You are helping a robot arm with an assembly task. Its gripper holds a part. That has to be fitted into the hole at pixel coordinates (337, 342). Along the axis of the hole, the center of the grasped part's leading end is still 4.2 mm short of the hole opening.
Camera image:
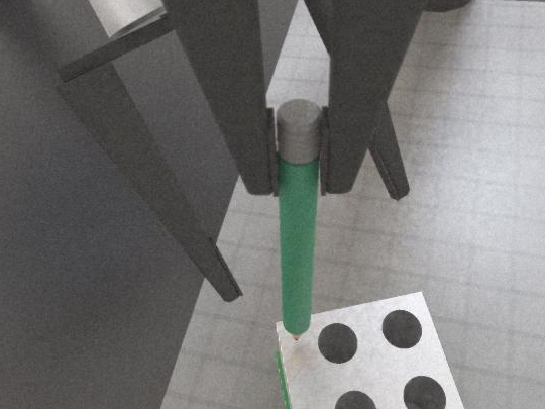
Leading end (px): [296, 339]
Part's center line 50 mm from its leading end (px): [297, 282]
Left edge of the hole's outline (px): [317, 341]
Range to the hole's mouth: 25.5 cm
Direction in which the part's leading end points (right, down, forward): [0.01, 0.65, 0.76]
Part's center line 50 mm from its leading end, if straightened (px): [293, 292]
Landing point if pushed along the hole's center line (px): [296, 342]
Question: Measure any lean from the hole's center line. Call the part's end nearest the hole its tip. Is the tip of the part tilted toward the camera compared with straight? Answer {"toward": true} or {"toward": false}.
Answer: {"toward": true}
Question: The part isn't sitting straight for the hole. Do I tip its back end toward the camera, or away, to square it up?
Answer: Toward
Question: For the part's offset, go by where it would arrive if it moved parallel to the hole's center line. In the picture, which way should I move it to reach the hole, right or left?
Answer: right
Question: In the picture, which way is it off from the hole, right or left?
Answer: left
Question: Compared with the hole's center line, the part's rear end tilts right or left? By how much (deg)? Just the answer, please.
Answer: Right, 1 deg
